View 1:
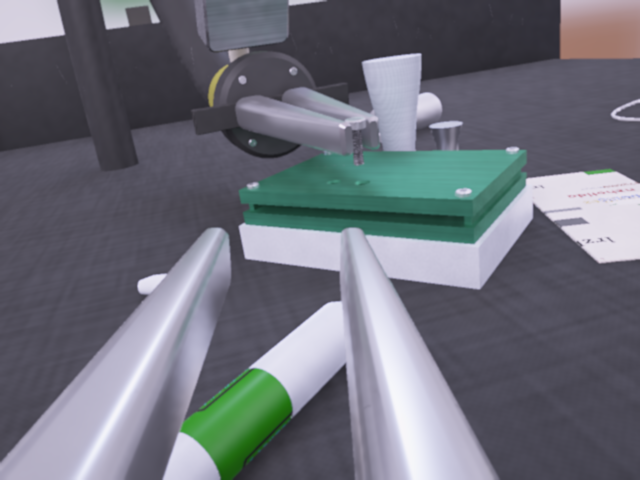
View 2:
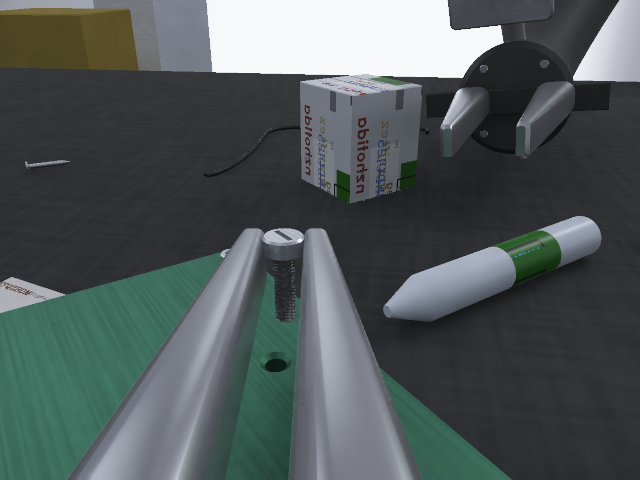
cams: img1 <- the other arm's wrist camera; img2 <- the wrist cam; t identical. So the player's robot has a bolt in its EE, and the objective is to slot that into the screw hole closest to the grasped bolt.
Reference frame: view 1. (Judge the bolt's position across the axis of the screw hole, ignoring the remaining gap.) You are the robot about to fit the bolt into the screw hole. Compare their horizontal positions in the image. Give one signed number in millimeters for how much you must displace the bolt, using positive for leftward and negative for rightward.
-0.6 mm

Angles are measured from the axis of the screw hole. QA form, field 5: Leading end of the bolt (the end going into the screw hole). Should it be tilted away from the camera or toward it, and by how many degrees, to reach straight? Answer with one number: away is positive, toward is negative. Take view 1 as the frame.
-2.9°

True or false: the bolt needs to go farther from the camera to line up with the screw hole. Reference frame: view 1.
True
